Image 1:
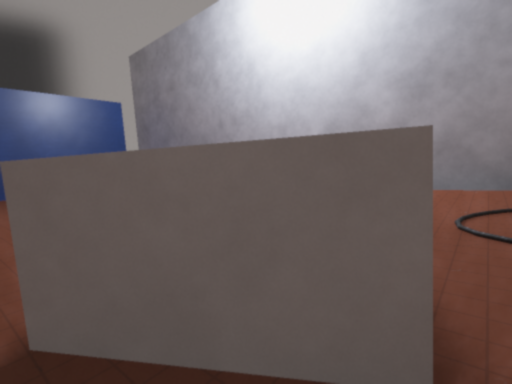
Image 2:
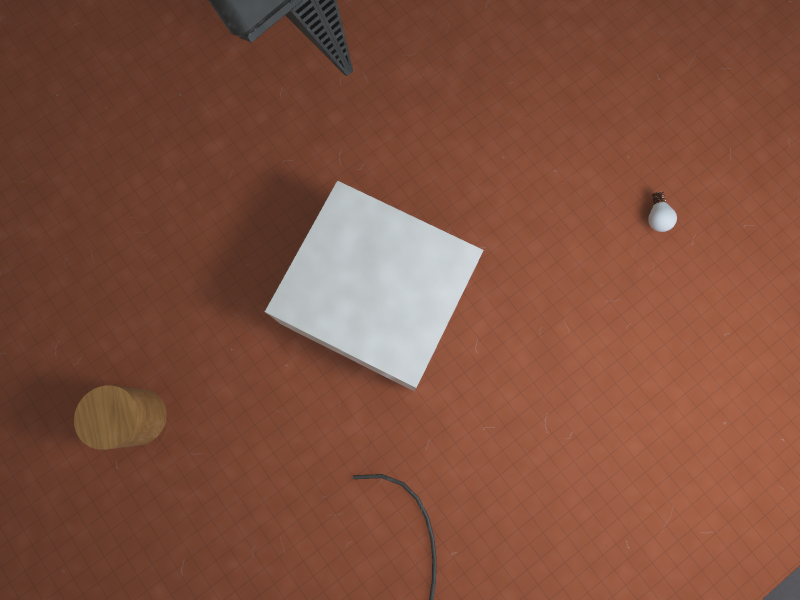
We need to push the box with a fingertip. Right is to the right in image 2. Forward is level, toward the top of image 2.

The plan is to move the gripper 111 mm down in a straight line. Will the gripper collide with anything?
Yes.
